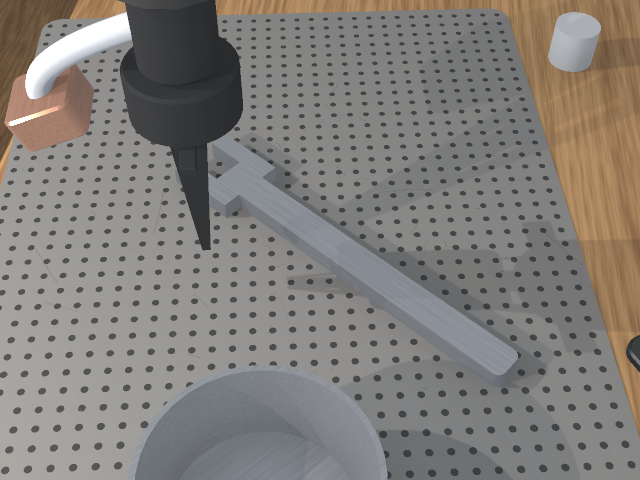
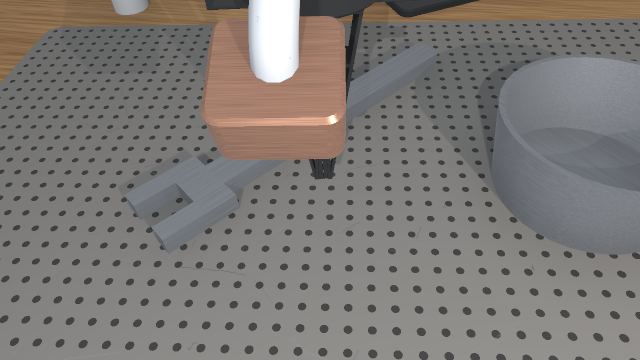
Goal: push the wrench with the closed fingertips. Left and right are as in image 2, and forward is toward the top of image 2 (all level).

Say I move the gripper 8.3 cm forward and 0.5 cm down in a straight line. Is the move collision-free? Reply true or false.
true
